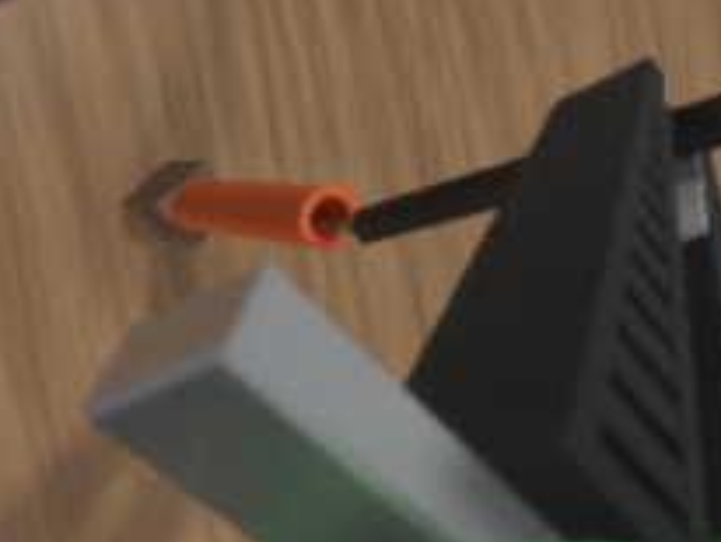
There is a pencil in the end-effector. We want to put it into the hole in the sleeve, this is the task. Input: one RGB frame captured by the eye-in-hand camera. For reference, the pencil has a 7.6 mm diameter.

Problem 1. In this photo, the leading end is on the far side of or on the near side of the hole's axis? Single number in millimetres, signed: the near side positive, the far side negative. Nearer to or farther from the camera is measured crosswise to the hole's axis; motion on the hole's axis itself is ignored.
3.8
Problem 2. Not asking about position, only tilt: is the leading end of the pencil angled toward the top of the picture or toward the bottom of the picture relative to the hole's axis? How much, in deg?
Down, 12.7°
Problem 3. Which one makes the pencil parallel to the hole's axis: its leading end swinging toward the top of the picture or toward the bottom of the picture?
Up
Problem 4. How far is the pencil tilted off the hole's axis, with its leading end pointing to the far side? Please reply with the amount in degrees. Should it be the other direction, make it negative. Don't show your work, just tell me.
-0.7
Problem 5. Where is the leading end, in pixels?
(334, 234)
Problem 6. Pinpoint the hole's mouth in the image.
(330, 217)
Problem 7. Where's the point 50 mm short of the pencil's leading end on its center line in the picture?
(509, 183)
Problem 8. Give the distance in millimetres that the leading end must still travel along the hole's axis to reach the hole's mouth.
9.7 mm
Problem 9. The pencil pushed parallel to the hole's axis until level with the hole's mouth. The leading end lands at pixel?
(310, 231)
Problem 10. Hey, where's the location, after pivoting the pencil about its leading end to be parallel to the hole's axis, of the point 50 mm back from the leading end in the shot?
(500, 256)
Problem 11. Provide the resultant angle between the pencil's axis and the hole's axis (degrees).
12.8°
